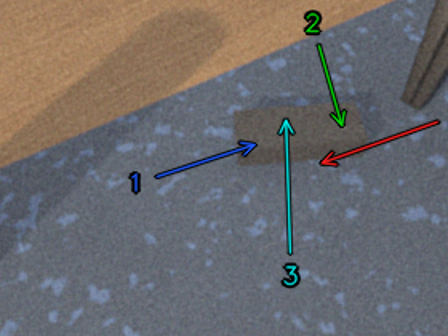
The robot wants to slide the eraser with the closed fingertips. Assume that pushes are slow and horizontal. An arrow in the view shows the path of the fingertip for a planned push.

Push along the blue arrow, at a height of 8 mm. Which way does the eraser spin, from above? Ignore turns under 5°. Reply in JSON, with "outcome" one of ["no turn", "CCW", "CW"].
{"outcome": "no turn"}
